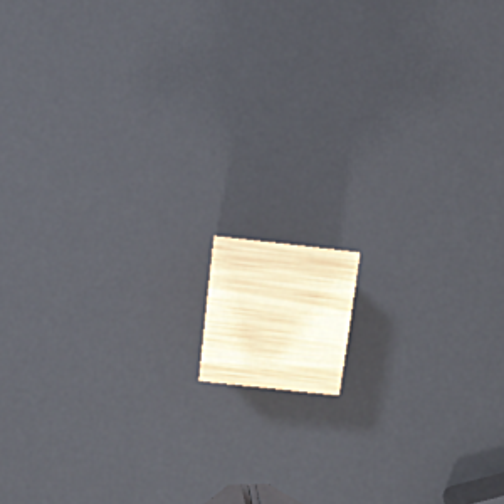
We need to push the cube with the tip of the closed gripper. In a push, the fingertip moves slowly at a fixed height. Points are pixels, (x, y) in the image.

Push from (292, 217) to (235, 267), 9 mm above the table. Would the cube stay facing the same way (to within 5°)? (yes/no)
no
